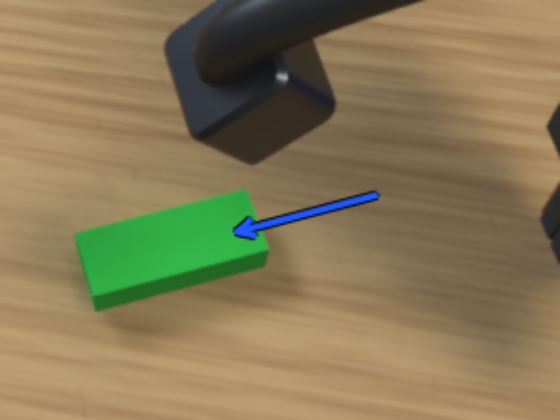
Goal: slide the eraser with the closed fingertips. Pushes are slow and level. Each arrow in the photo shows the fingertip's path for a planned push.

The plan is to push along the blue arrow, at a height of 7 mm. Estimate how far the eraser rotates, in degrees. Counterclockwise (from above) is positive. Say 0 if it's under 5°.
0
